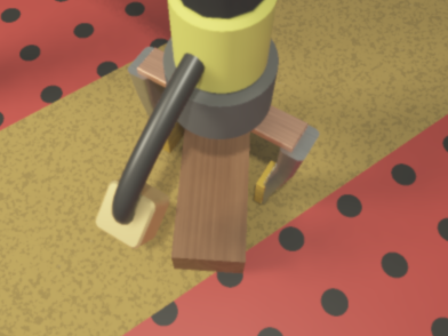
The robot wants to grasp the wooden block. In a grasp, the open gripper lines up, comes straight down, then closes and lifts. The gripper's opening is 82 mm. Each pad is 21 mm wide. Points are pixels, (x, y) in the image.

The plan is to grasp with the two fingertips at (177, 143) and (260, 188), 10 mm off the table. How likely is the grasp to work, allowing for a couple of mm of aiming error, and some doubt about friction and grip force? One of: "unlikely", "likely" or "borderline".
borderline
